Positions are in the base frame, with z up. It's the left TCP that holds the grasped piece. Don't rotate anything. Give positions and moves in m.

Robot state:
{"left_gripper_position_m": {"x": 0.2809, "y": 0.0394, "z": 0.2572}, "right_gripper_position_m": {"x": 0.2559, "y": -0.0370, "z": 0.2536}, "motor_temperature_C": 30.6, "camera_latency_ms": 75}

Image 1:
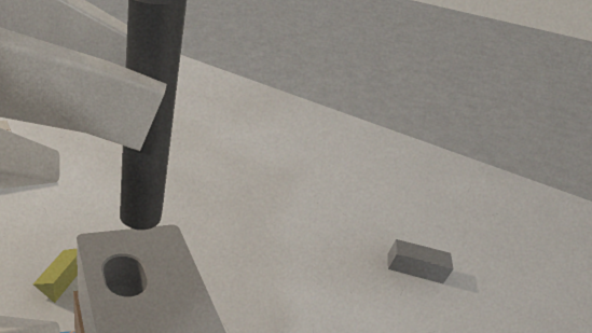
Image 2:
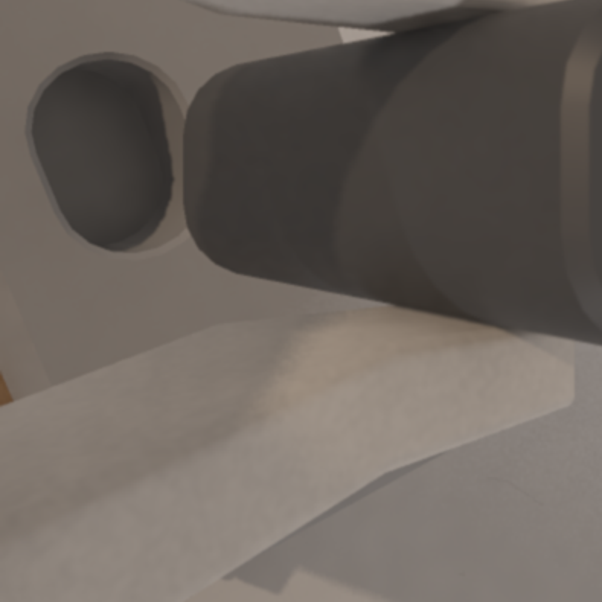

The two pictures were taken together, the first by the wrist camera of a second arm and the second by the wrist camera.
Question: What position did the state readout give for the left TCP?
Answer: {"x": 0.2809, "y": 0.0394, "z": 0.2572}
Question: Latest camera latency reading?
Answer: 75 ms
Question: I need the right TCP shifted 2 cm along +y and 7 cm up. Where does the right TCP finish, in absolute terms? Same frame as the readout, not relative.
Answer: {"x": 0.2559, "y": -0.0170, "z": 0.3236}
